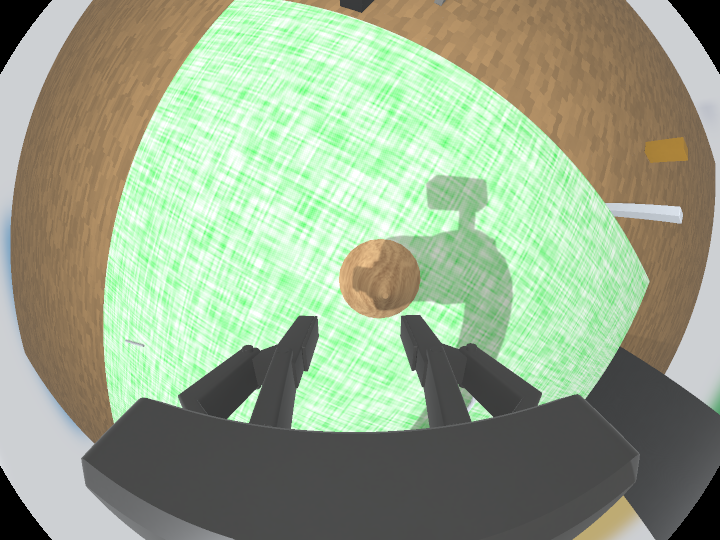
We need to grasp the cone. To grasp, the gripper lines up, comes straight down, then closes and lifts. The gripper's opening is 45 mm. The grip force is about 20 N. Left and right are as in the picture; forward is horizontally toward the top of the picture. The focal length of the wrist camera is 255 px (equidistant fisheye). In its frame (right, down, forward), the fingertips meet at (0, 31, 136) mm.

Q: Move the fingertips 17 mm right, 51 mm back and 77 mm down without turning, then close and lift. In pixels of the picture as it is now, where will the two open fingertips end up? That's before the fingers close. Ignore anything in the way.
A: (353, 343) and (403, 341)

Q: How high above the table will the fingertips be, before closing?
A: 31 mm

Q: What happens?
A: The fingers miss it, and close on air.
